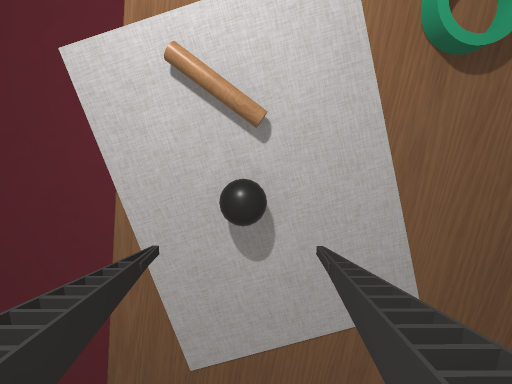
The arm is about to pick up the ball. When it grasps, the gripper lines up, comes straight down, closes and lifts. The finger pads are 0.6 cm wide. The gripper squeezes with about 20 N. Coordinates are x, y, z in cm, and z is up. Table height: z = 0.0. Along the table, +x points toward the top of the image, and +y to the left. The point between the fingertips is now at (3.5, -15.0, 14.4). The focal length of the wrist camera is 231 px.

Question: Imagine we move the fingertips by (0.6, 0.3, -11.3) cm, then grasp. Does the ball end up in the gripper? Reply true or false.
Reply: true

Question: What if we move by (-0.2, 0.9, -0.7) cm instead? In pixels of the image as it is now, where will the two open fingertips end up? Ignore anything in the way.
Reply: (151, 248) and (301, 248)

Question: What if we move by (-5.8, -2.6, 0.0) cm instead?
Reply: (201, 326) and (348, 325)
